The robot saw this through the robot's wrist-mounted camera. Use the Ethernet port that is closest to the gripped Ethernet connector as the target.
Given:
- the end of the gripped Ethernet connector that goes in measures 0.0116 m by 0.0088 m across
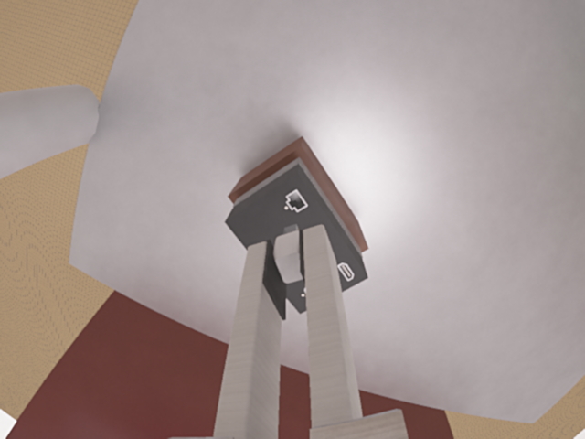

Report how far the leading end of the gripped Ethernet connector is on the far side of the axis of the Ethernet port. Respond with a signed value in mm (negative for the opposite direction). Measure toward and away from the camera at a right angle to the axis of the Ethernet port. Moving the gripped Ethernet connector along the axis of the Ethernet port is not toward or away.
0.0
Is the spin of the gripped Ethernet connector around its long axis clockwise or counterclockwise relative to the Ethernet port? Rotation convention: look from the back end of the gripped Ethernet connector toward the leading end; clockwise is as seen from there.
Clockwise
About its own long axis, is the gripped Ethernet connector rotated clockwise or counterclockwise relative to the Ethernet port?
Clockwise
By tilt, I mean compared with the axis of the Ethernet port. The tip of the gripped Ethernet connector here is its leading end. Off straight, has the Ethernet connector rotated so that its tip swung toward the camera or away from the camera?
Away from the camera
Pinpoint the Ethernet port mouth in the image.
x=296, y=201
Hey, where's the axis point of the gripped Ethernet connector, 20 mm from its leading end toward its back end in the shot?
x=292, y=252
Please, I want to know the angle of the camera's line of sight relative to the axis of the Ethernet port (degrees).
19
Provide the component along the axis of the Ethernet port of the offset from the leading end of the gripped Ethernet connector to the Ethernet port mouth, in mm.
54.7
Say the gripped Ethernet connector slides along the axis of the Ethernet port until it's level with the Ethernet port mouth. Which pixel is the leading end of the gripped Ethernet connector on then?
x=296, y=201
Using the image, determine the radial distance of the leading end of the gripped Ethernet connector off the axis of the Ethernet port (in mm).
0.0
